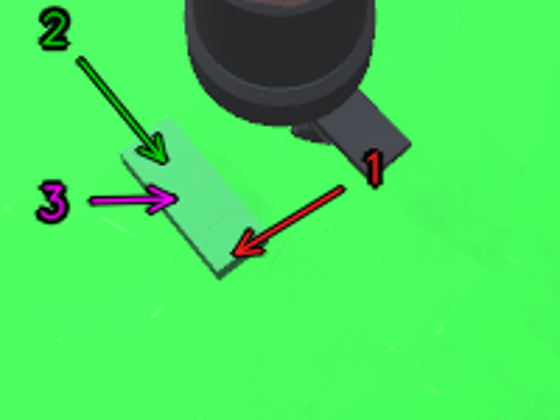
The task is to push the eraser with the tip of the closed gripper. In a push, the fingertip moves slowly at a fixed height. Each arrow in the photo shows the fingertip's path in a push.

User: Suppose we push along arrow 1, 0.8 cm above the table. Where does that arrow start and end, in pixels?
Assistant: From [341, 189] to [236, 253]

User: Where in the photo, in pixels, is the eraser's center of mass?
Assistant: [194, 197]

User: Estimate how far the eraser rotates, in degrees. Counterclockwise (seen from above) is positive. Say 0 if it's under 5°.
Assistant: -32
